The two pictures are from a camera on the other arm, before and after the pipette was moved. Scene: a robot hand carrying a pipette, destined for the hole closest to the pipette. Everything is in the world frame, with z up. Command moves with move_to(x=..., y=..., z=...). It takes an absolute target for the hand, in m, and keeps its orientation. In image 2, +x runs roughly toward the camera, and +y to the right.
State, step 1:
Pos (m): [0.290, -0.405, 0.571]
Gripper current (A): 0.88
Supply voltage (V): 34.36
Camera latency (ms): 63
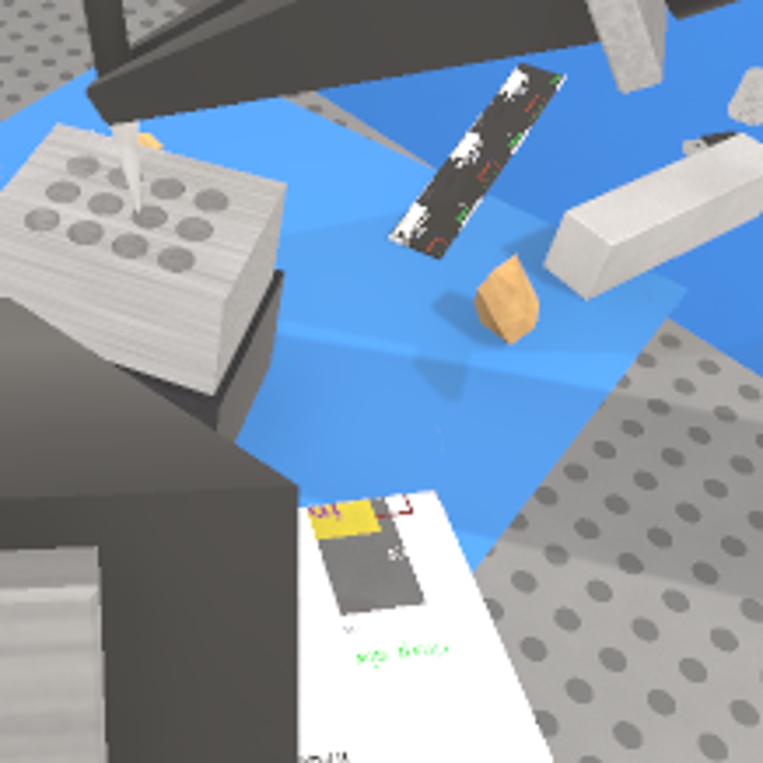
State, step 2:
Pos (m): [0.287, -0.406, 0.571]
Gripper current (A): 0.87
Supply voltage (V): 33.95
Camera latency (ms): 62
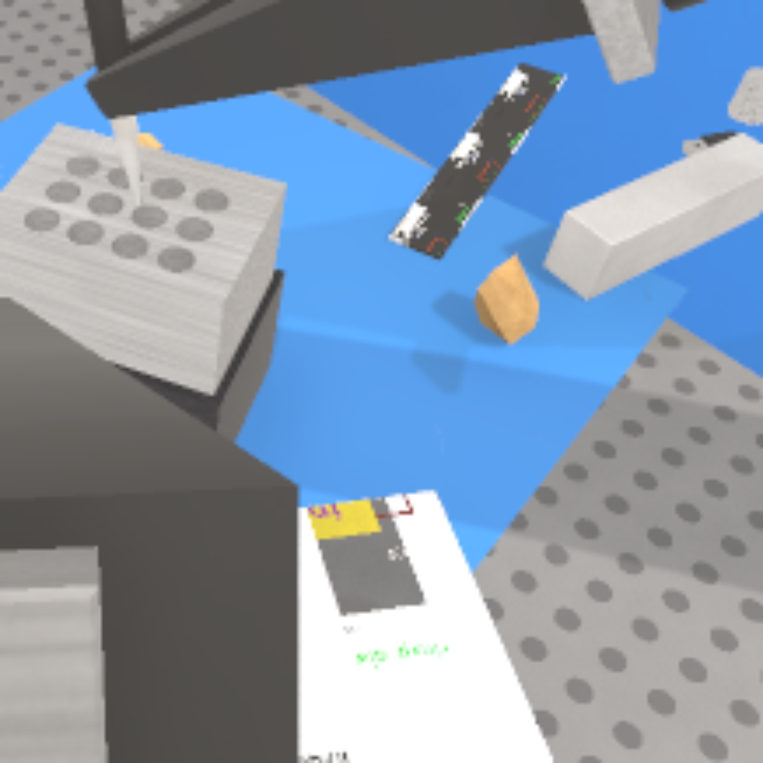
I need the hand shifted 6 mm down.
move_to(x=0.287, y=-0.406, z=0.565)
